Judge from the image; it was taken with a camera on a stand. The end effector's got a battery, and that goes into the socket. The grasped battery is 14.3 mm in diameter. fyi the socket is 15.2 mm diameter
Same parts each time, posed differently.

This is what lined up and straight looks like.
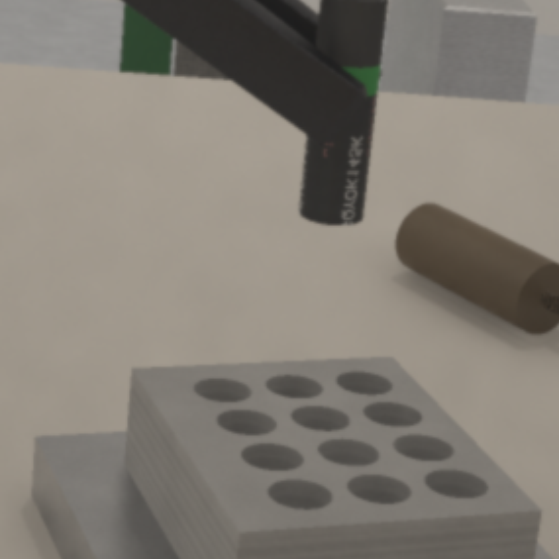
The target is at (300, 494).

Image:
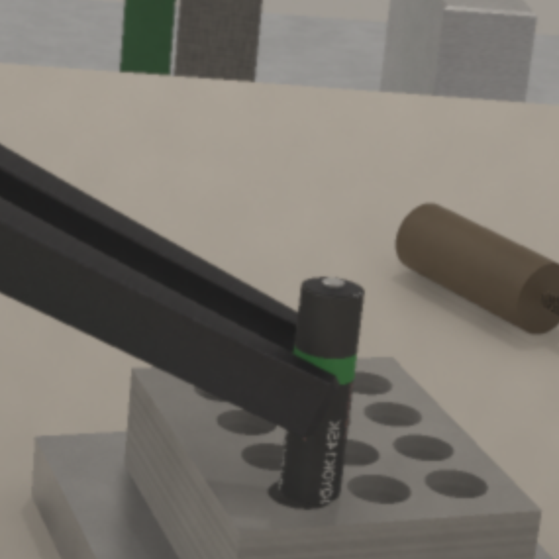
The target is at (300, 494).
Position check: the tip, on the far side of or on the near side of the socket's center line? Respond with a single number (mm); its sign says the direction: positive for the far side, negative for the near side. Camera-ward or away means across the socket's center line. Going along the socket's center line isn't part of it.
-0.5
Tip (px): (309, 491)

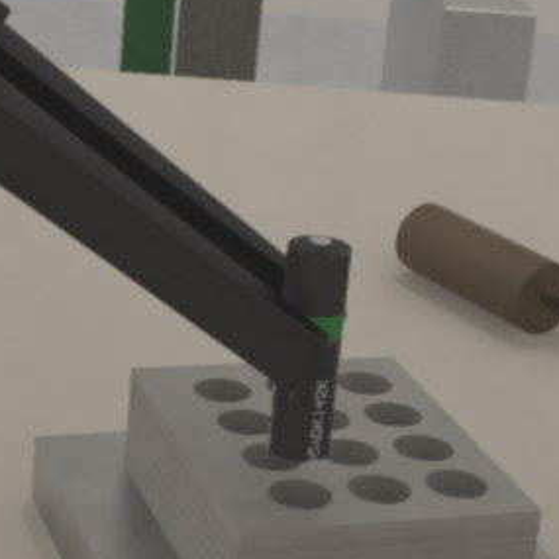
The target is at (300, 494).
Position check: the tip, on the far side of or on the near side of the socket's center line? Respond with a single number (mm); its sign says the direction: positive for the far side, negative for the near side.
0.3
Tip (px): (297, 449)

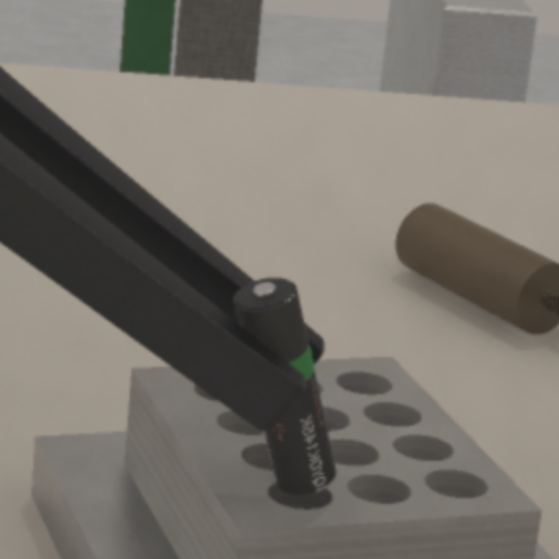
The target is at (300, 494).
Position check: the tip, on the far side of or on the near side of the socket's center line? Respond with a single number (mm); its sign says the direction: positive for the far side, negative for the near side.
1.7
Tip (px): (306, 477)

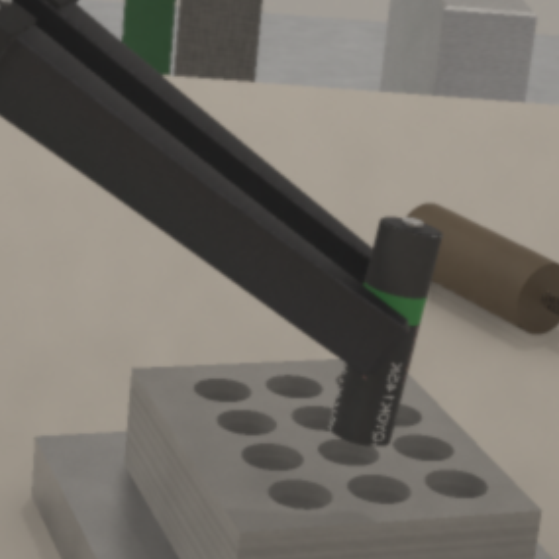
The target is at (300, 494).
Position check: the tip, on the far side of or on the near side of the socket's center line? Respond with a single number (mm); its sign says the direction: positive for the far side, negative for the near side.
-2.3
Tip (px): (359, 435)

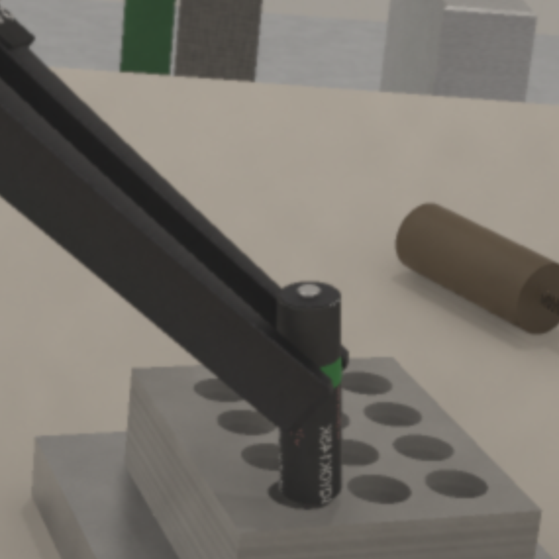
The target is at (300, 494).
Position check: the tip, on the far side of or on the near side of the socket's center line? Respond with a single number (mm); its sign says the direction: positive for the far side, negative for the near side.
-0.7
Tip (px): (310, 488)

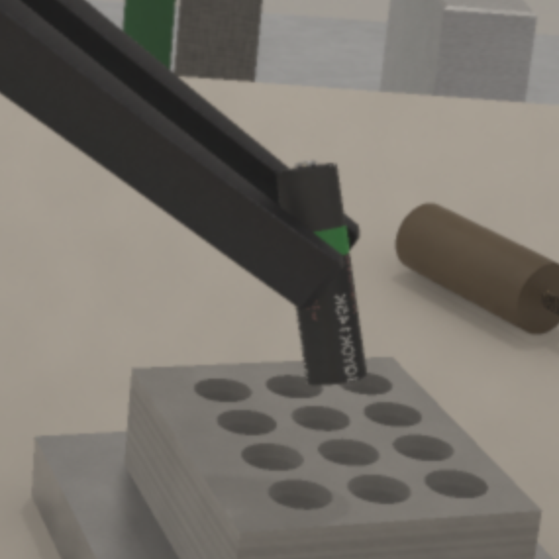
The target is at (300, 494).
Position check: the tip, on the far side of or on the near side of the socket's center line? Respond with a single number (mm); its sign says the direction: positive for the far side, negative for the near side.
11.4
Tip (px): (337, 380)

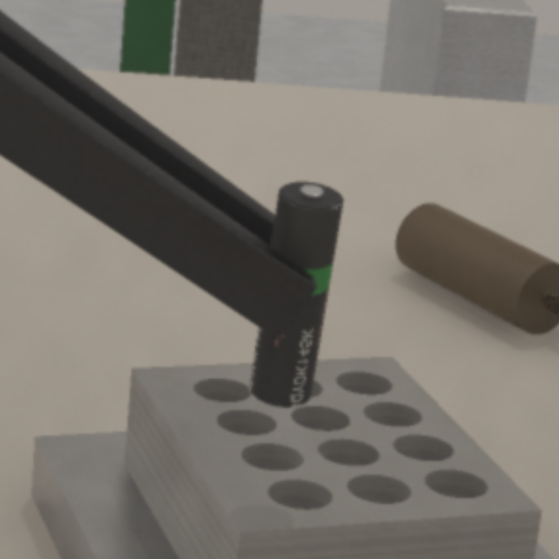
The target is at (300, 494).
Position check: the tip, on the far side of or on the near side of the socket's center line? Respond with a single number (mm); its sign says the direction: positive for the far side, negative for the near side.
0.8
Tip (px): (280, 392)
